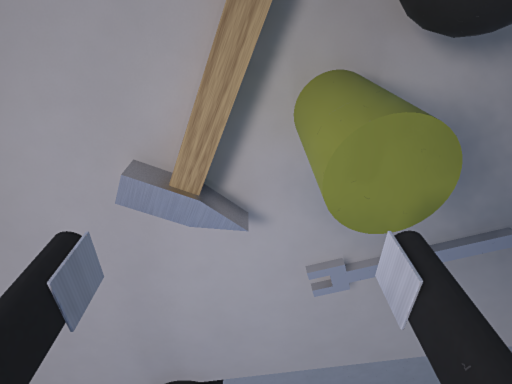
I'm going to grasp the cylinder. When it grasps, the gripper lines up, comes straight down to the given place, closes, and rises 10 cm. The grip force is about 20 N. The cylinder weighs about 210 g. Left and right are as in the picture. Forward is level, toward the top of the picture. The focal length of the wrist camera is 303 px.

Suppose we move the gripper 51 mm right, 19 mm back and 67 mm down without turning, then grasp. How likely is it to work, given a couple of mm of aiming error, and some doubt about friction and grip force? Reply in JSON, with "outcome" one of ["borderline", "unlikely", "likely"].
{"outcome": "borderline"}
